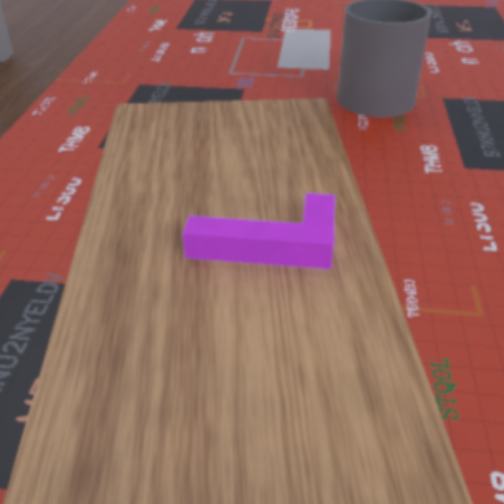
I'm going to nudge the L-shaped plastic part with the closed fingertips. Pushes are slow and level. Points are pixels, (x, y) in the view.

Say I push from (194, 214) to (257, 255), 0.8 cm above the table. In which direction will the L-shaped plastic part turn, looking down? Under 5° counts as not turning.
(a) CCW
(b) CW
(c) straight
a
